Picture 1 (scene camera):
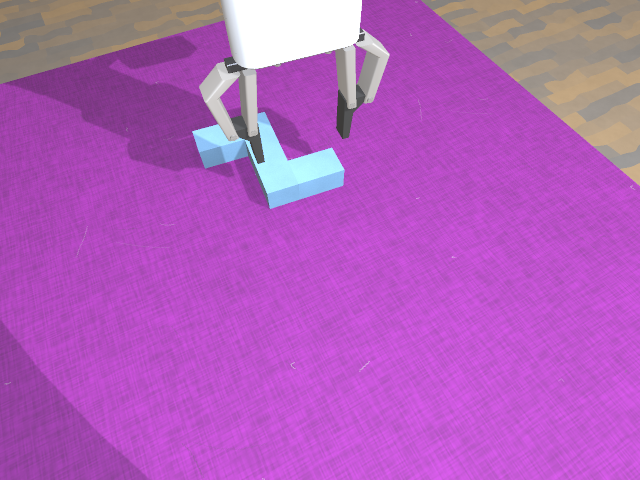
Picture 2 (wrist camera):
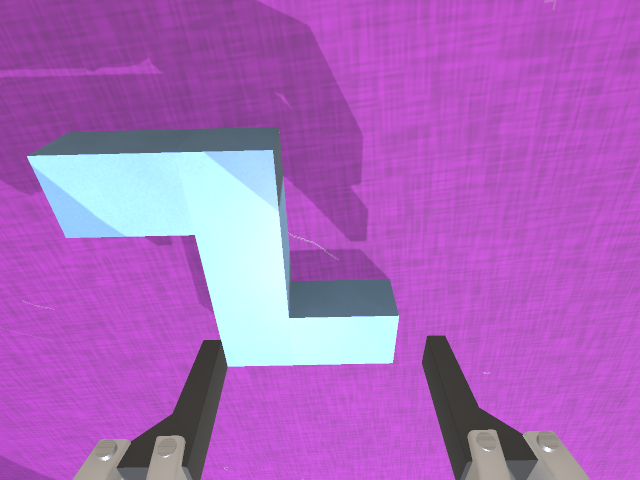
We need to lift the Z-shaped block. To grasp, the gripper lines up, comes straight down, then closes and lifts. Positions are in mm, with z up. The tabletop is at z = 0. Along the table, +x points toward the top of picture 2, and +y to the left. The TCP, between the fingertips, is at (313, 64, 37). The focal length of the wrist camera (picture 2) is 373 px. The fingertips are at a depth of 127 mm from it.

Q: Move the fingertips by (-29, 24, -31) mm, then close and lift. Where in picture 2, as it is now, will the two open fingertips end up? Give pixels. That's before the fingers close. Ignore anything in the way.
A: (195, 341) and (345, 338)

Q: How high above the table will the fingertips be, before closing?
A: 6 mm

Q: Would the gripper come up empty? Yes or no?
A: Yes
